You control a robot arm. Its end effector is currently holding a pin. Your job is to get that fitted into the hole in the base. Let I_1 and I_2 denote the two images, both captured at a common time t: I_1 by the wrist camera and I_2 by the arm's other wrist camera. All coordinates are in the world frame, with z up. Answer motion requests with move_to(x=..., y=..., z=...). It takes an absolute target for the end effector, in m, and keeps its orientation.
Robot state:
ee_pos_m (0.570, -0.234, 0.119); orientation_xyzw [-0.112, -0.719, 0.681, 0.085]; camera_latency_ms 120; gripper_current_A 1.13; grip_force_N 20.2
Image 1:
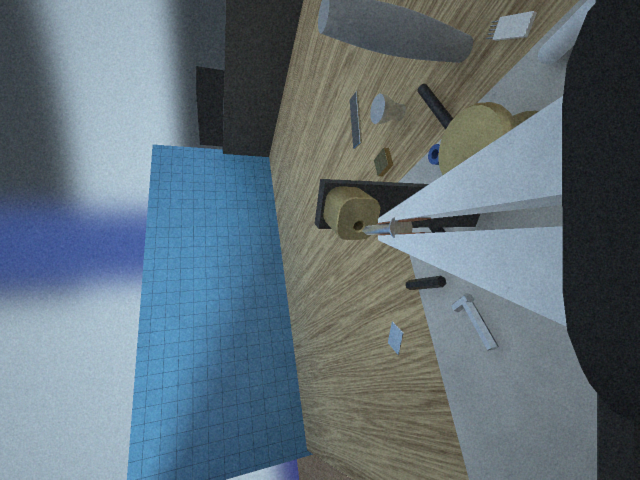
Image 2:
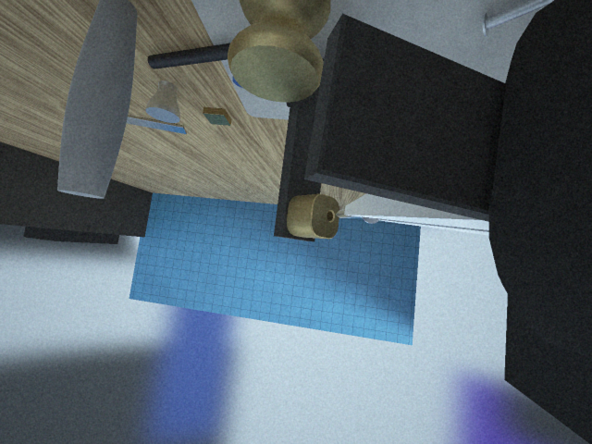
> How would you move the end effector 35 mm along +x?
move_to(x=0.605, y=-0.234, z=0.119)
